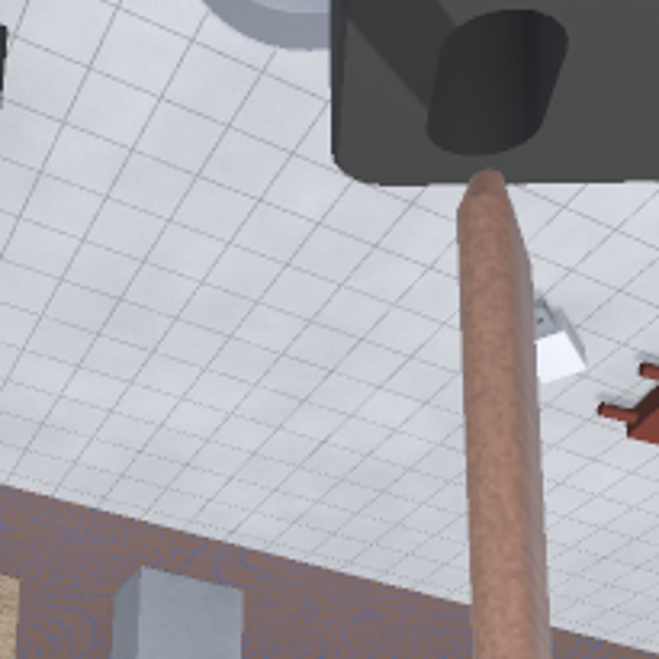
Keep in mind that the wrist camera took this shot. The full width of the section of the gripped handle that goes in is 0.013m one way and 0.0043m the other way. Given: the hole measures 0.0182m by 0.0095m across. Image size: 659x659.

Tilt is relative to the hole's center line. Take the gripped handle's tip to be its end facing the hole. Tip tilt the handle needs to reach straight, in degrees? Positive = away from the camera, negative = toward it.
-6.5°
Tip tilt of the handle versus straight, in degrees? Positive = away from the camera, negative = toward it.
+6.5°
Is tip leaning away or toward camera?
away
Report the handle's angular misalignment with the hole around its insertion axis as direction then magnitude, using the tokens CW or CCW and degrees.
CCW 21.1
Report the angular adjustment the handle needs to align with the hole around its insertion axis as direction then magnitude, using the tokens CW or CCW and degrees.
CW 21.1
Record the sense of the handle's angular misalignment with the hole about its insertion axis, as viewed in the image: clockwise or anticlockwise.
anticlockwise
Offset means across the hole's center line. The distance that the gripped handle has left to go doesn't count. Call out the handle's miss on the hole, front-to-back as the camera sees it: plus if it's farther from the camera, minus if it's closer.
+5.3 mm
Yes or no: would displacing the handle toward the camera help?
Yes
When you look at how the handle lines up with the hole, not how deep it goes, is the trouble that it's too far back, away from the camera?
Yes
